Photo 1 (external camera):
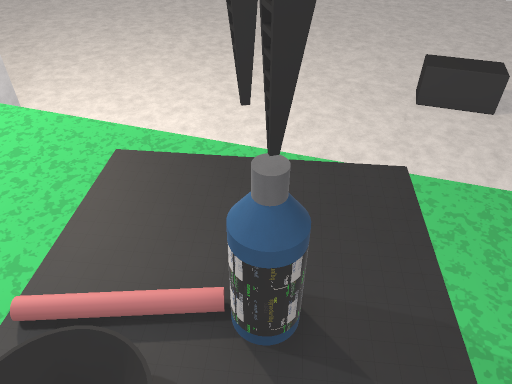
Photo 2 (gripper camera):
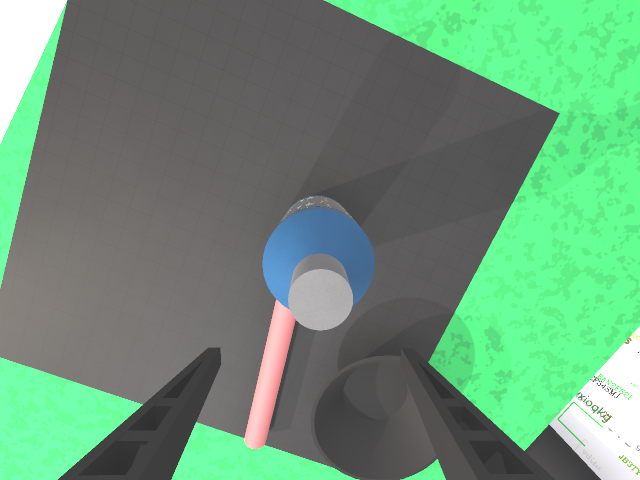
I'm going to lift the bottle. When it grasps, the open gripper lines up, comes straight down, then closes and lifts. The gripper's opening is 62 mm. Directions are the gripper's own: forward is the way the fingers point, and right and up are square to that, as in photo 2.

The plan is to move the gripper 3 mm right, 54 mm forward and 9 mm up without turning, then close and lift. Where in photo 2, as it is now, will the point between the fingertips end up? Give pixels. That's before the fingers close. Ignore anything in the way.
(319, 280)

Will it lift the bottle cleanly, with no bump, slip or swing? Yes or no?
Yes
